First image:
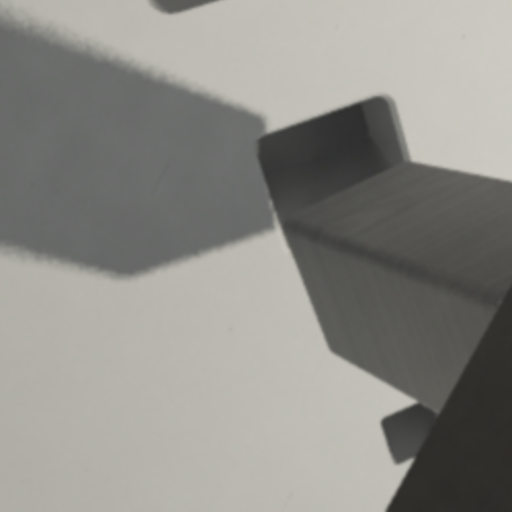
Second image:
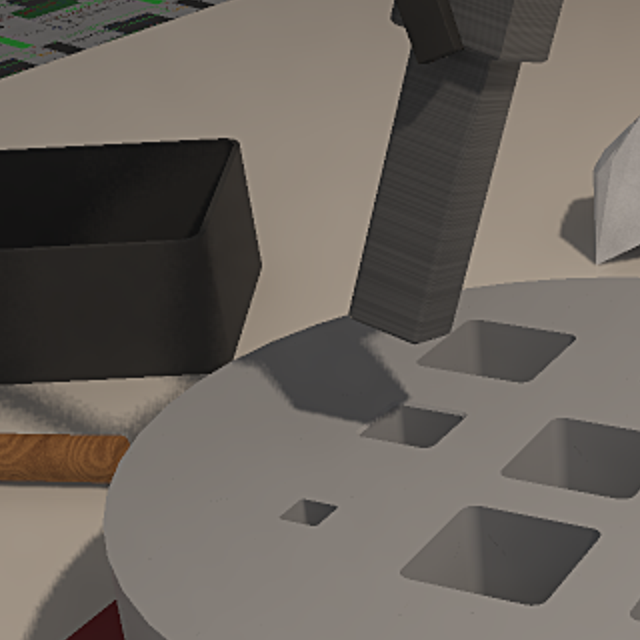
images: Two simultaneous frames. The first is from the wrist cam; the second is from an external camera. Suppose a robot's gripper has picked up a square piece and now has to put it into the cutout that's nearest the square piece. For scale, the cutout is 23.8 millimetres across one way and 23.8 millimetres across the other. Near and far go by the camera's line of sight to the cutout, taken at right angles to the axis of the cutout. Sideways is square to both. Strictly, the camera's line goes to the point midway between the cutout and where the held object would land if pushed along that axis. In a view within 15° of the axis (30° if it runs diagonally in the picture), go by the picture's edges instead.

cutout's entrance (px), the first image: (338, 176)
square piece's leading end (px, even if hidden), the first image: (372, 255)
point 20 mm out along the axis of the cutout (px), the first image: (367, 226)
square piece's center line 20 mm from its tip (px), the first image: (426, 275)
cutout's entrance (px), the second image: (411, 423)
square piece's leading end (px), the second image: (399, 326)
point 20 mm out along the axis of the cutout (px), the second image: (406, 361)
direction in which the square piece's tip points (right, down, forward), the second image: [-0.29, 0.87, 0.39]
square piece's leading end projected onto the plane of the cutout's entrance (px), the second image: (407, 421)
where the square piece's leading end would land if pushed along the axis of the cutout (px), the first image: (327, 176)
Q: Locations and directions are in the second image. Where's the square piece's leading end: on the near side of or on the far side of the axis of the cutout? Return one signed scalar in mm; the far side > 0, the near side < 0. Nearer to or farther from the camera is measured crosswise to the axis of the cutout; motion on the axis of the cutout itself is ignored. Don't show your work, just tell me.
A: 1.5
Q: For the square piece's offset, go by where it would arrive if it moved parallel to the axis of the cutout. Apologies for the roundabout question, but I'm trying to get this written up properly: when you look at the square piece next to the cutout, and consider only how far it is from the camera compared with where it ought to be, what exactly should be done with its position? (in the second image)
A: Move it closer to the camera
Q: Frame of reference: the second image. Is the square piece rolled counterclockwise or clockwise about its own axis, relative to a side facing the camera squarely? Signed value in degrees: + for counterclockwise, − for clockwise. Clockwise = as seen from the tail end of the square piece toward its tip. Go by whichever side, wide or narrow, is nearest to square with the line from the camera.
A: -24
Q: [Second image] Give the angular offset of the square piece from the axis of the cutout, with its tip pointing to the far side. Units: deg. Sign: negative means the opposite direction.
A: -6
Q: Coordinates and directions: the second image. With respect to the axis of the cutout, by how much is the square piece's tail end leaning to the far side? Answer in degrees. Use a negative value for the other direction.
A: 6
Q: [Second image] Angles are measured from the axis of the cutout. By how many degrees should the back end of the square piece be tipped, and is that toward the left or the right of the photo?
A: 18°, toward the left.
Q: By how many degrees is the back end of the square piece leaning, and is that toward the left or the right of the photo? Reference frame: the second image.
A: 18°, toward the right.
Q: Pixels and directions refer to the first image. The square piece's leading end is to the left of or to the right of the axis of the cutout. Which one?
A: left
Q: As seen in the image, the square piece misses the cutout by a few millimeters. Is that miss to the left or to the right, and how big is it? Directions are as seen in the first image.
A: To the left, 1.6 mm
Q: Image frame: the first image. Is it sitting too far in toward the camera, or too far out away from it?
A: Too far in toward the camera
